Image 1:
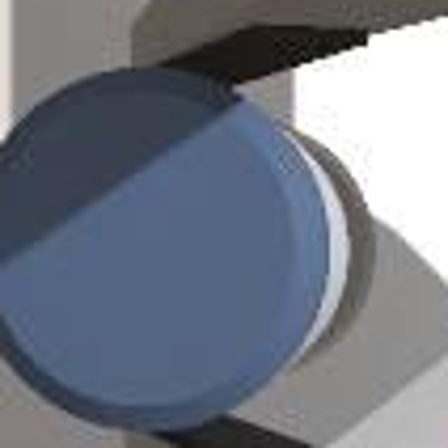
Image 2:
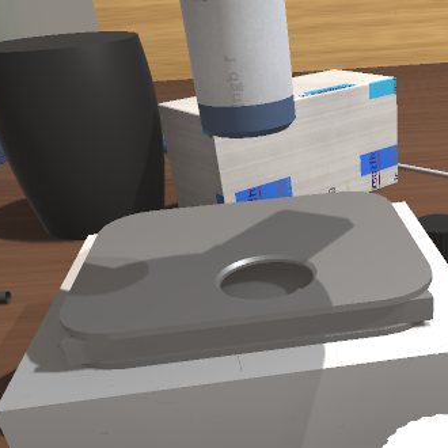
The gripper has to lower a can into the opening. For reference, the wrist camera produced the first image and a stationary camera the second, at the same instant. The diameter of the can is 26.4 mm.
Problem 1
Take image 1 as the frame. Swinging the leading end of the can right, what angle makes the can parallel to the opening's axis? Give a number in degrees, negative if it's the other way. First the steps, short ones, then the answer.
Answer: Leading end at (221, 250)
50 mm back along its center line: (153, 249)
If it were straight, that would be at (153, 249)
The difference has a component of 0.0 px right
At about 13.09 px/mm, that's 0.0 / 13.09 = 0.0 mm
Its rear end leans asin(0.0 / 50) = 0° that way
=> 0
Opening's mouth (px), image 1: (247, 249)
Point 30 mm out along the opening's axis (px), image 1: (223, 248)
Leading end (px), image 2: (249, 128)
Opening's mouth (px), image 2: (266, 275)
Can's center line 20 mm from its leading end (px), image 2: (239, 51)
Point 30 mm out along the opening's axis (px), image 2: (253, 184)
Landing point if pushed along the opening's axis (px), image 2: (269, 276)
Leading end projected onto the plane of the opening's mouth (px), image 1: (259, 251)
